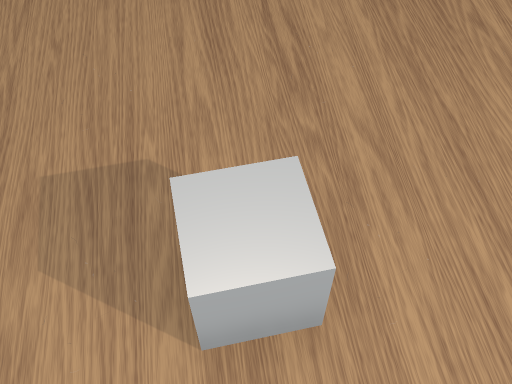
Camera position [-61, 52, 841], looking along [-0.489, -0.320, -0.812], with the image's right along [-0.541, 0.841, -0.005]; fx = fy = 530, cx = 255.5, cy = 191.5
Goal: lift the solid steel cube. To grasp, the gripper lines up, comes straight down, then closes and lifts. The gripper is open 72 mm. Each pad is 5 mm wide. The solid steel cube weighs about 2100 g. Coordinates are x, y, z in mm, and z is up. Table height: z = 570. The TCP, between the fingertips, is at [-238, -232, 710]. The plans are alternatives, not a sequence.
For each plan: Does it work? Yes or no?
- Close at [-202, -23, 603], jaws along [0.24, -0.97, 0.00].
No
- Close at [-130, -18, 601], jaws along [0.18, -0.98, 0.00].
No
